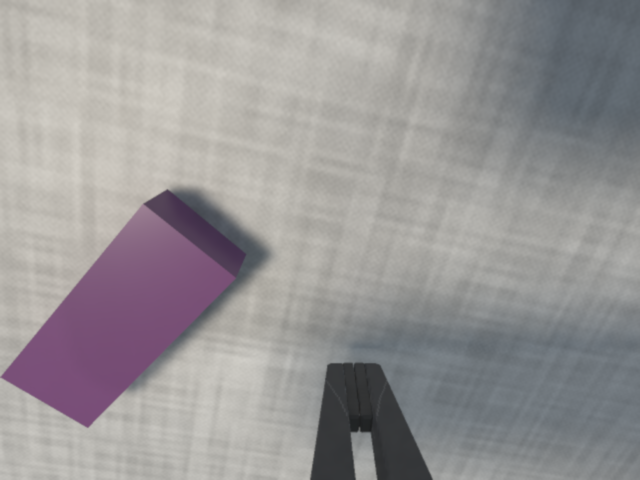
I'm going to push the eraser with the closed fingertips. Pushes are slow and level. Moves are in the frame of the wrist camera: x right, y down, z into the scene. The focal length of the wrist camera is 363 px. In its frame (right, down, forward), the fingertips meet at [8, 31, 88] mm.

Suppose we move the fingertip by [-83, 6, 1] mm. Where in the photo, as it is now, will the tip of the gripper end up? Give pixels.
[11, 391]

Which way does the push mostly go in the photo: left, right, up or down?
left

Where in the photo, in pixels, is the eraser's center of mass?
[125, 314]

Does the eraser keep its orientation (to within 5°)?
No

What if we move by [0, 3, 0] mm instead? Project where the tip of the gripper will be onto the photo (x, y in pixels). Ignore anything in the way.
[352, 382]
